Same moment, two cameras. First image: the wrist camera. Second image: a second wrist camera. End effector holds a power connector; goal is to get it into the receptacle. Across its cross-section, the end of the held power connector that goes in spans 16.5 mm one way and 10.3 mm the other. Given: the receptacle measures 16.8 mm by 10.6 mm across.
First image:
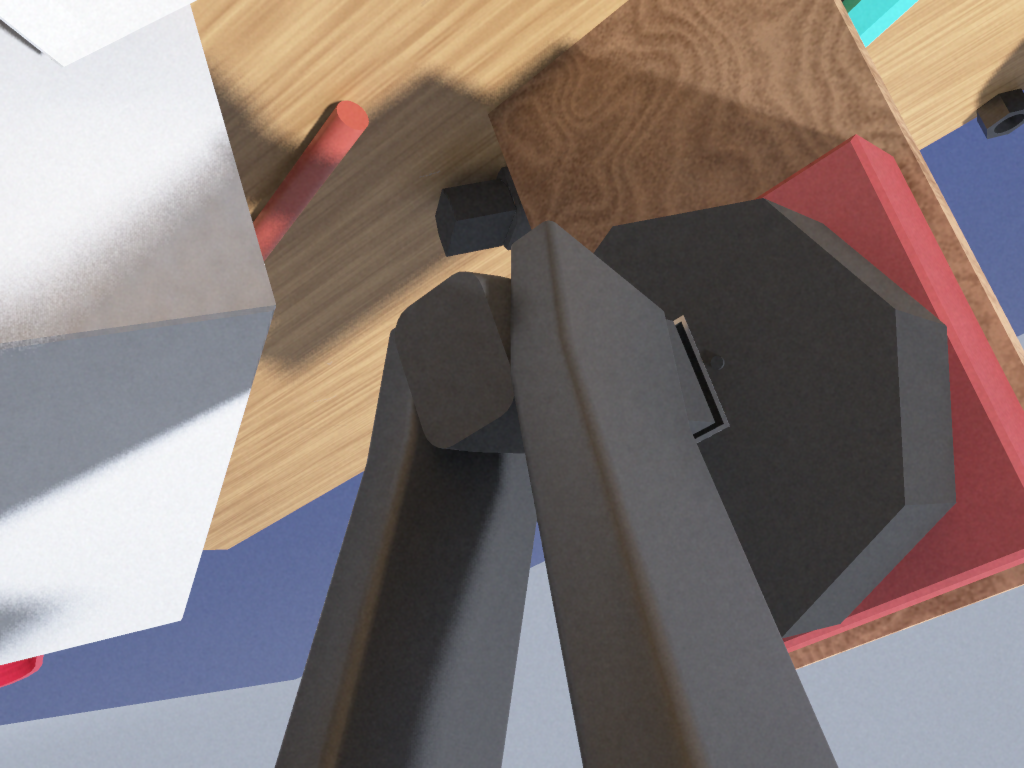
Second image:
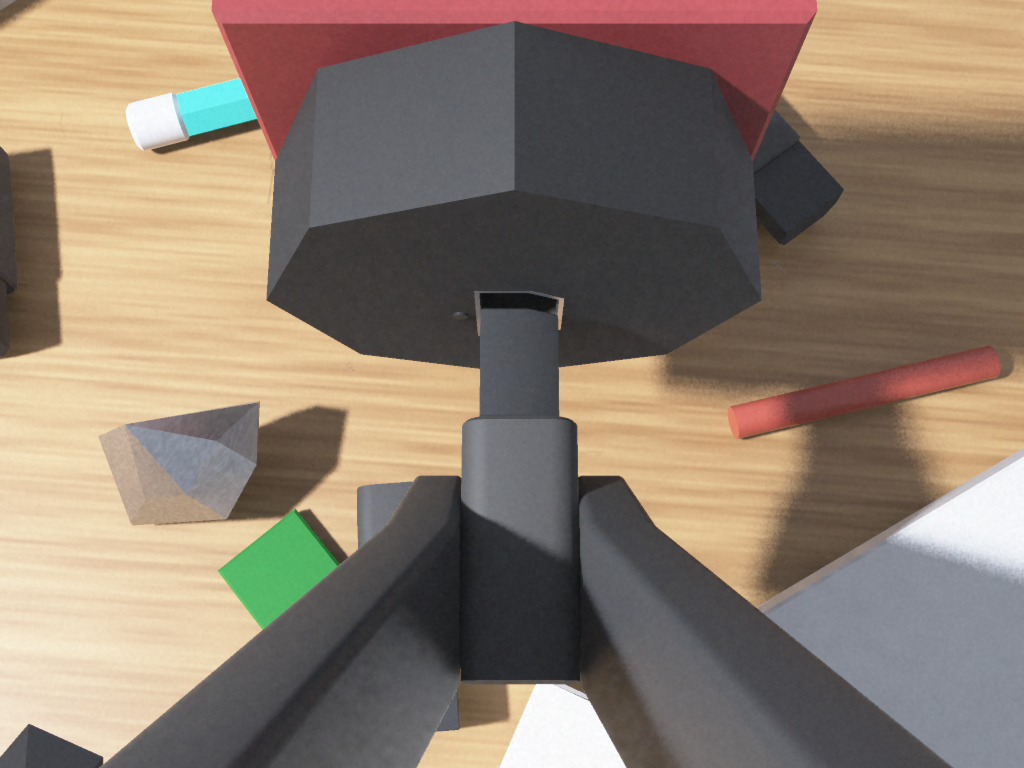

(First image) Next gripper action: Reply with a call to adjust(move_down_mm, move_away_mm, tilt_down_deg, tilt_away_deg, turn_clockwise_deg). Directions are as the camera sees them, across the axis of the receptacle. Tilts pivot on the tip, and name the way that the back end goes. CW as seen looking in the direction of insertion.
adjust(0.0, 0.0, 0, 0, 0)
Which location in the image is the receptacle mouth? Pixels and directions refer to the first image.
(673, 387)
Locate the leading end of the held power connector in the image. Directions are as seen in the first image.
(666, 387)
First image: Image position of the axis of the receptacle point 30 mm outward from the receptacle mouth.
(553, 373)
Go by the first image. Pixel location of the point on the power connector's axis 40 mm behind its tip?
(493, 365)
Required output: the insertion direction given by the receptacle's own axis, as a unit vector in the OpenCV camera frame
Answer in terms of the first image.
[0.62, 0.07, 0.78]
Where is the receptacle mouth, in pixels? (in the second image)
(519, 314)
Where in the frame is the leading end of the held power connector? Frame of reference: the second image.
(519, 328)
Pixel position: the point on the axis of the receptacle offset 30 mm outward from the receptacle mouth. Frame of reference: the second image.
(519, 529)
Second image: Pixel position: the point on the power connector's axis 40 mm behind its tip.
(519, 623)
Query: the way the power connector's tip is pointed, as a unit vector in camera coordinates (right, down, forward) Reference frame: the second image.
[0.00, -0.96, 0.28]
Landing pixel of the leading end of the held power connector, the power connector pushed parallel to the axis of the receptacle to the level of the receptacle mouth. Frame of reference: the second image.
(519, 314)
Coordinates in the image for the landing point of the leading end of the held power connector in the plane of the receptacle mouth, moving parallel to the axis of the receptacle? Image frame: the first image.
(673, 387)
